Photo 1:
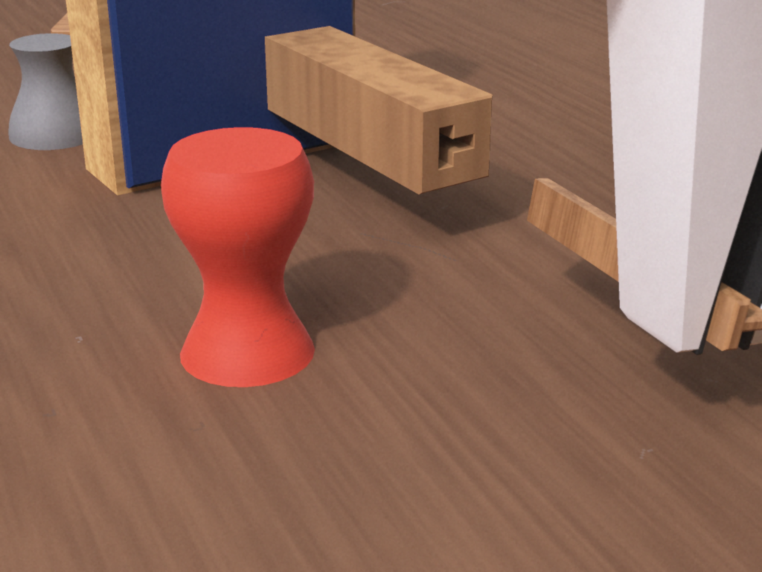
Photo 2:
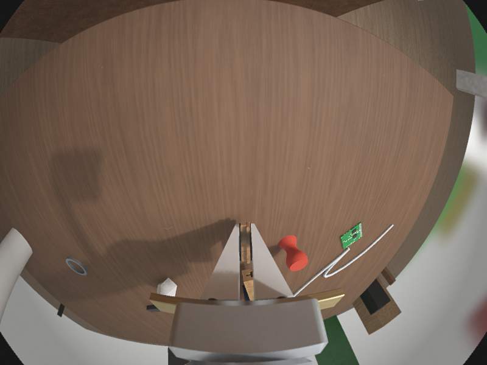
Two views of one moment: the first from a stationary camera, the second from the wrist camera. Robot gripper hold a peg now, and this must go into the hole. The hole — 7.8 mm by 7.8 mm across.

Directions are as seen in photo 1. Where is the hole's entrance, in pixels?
(456, 145)
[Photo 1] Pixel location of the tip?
(547, 198)
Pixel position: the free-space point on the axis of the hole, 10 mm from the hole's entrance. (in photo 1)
(490, 161)
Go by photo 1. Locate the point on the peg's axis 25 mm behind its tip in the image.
(638, 254)
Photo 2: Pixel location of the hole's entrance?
(249, 274)
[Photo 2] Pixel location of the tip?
(245, 260)
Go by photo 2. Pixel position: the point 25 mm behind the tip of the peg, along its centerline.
(245, 244)
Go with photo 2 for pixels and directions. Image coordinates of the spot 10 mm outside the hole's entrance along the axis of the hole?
(248, 269)
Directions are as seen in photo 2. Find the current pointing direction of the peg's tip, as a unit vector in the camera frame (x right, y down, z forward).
[0.02, 0.87, 0.49]
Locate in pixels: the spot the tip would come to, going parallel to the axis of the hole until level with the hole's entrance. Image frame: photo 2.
(249, 273)
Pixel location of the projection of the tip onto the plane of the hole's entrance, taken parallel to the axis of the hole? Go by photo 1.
(456, 152)
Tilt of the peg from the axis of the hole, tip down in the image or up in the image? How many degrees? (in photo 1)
3° up
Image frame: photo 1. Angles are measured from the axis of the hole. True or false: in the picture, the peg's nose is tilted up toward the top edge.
True
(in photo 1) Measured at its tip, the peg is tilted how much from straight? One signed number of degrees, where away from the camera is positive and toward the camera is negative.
+7°
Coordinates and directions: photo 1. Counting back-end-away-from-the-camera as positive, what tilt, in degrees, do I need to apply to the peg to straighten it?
7 degrees
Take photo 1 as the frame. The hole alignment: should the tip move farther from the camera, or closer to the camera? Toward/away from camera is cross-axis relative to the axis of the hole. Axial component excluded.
Closer
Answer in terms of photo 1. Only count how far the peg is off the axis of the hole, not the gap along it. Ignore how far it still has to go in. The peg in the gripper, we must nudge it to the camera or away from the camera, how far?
To the camera, 0.8 mm.
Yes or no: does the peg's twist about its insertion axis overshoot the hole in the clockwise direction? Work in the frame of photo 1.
Yes
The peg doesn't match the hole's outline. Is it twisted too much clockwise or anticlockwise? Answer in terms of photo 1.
clockwise
